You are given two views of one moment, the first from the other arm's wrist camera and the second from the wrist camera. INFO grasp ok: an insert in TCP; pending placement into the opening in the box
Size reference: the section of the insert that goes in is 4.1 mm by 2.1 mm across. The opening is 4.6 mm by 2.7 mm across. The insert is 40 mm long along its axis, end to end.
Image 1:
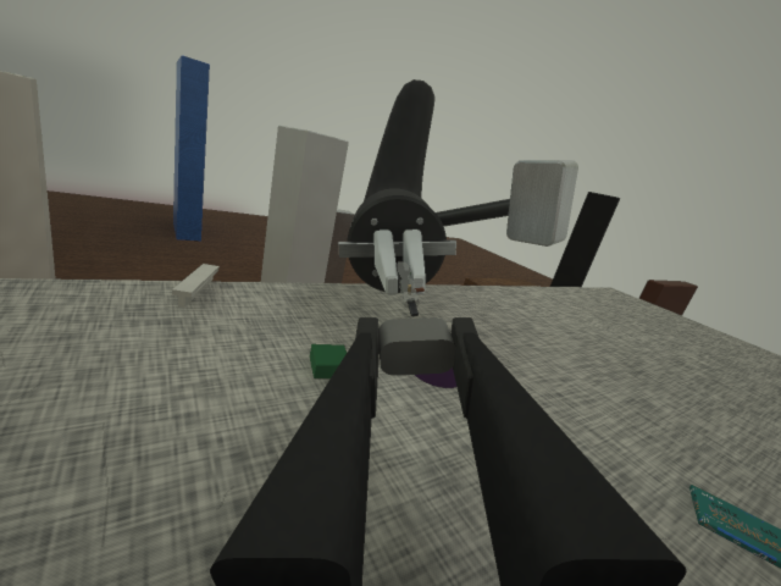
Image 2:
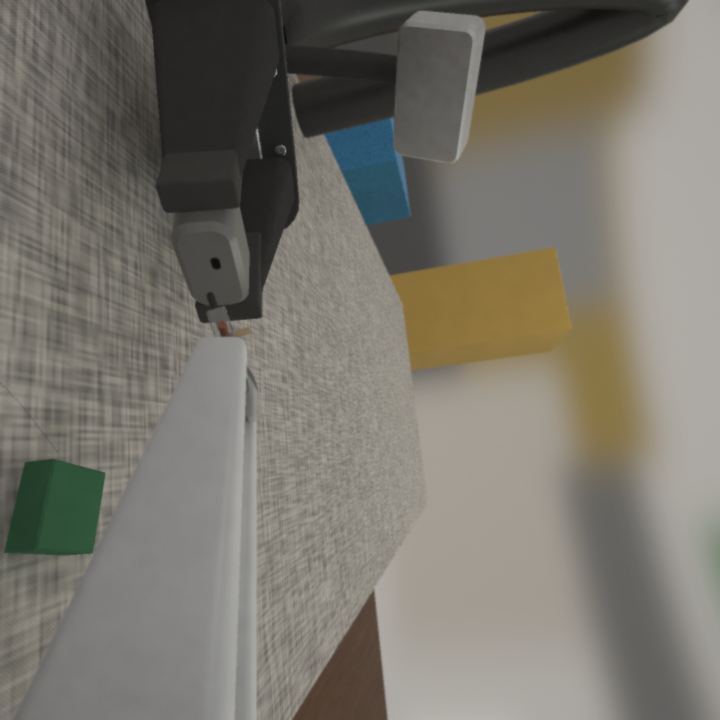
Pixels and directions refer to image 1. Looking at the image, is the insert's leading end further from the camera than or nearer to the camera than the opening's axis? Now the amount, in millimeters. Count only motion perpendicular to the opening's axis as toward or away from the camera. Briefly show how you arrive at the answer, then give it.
Image 1: tip at (414, 315), opening at (418, 329)
Image 2: tip at (210, 296), opening at (215, 263)
Let g be the gap along the axis, d the offset away from image 1's camera, and s the offset to the right in image 1
s ≈ -0.1 mm
In image 1 it looks 7.2 mm out along the axis: 0.57 g - 0.82 d = 7.2
In image 2 it looks -0.6 mm across the axis (right is positive): -1.0 d - 0.04 s = -0.6
Solving: g = 13.5 mm, d = 0.6 mm
Answer: further, 0.6 mm
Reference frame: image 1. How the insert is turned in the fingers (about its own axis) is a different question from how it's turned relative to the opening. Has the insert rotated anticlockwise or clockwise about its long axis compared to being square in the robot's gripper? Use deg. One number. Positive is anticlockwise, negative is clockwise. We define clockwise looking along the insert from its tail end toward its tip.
0
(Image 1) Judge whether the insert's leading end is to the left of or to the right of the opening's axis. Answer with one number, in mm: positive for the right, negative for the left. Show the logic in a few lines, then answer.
Tip at (414, 315), opening at (418, 329)
Gap along the axis ≈ 13.4 mm
Pushed straight in, it lands at (418, 330)
Its miss has a component of 0.3 px to the left
Scale that way ≈ 2.15 px/mm
Offset = 0.3 / 2.15 = 0.1 mm
Answer: -0.1
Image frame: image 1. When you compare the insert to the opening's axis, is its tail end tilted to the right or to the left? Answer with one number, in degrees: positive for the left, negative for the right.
1
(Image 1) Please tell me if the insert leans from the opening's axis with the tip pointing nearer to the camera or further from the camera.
further
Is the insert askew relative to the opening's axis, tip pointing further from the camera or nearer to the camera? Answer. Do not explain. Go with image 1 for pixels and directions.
further
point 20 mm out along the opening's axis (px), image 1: (413, 307)
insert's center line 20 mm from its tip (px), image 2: (230, 353)
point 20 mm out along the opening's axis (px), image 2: (211, 314)
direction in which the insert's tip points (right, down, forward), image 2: [-0.40, -0.77, 0.50]
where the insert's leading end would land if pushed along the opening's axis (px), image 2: (213, 263)
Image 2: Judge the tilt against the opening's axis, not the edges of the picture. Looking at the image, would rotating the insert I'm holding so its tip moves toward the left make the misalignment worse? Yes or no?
Yes
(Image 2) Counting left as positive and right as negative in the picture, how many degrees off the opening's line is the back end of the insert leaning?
-18°
